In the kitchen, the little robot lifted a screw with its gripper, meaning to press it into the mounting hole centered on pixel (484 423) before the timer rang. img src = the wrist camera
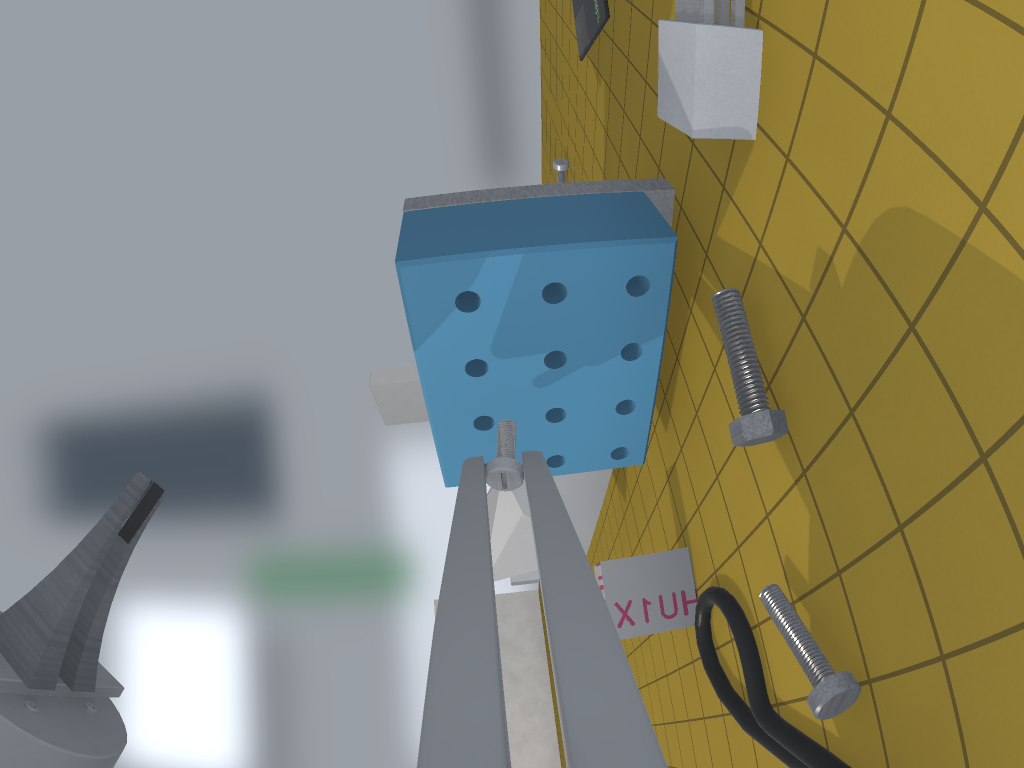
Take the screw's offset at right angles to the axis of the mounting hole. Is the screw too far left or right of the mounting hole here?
right

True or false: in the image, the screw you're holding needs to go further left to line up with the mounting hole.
True

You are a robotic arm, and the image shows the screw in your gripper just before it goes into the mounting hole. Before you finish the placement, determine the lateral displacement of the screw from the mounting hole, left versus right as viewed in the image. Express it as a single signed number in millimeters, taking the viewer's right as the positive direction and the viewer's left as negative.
+7.7 mm

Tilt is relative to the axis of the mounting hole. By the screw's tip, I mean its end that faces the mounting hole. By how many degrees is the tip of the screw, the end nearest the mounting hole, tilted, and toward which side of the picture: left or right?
8° to the right

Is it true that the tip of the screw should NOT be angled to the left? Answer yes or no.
no

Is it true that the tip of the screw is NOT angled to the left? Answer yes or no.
yes

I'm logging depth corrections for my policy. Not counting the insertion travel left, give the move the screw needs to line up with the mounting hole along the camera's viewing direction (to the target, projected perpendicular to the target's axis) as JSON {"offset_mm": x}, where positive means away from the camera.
{"offset_mm": 10.0}
